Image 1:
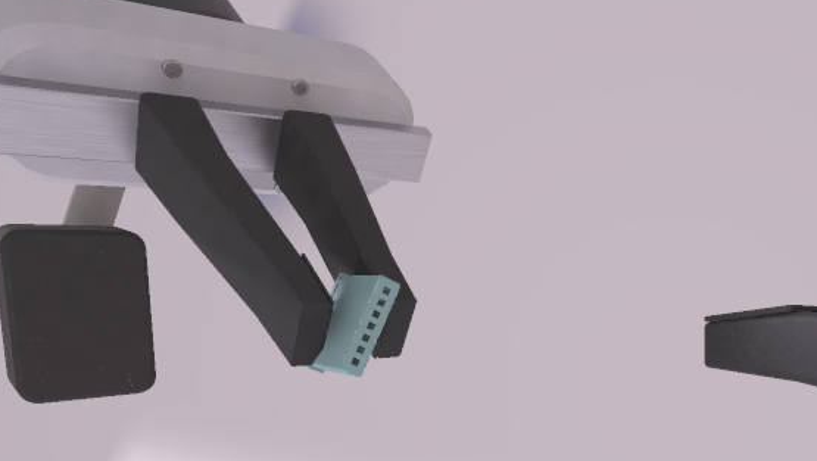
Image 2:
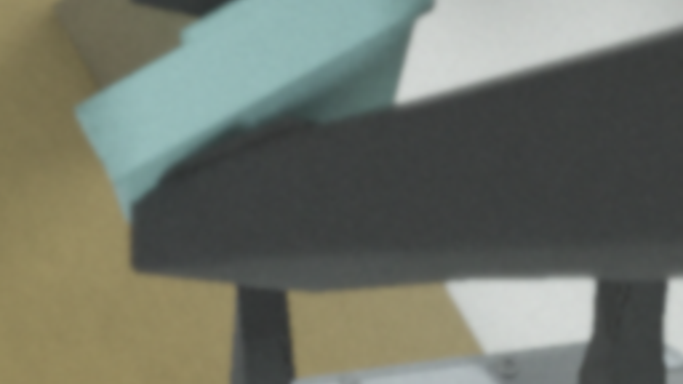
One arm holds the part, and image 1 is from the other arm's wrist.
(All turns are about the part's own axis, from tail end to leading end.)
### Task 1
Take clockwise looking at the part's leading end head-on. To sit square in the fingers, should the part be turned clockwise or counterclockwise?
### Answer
counterclockwise
